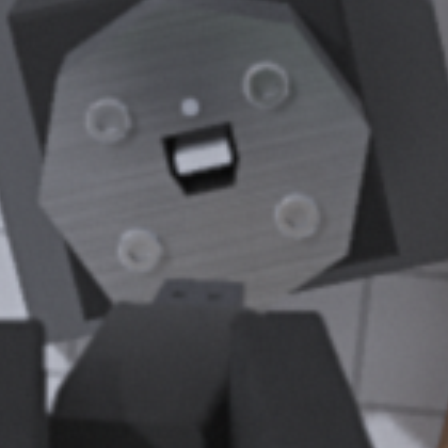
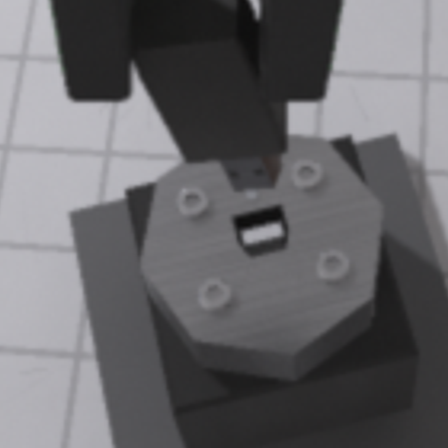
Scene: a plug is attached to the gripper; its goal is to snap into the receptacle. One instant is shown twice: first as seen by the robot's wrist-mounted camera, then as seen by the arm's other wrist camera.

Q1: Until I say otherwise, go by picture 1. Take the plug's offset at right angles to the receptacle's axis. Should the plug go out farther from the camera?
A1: No
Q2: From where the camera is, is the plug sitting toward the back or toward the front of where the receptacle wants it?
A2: back
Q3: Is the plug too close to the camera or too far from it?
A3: Too far
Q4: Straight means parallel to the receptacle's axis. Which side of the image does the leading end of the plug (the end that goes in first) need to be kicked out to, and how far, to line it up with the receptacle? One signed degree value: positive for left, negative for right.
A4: 9°
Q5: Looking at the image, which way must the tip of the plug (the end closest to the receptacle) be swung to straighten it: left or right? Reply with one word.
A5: left
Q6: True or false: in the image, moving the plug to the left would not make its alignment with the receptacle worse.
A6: True
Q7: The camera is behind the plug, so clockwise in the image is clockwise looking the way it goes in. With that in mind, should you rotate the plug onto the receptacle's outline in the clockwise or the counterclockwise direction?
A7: Rotate it in the counterclockwise direction.
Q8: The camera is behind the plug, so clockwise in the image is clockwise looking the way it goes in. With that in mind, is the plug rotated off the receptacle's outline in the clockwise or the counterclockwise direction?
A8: It's rotated off in the clockwise direction.
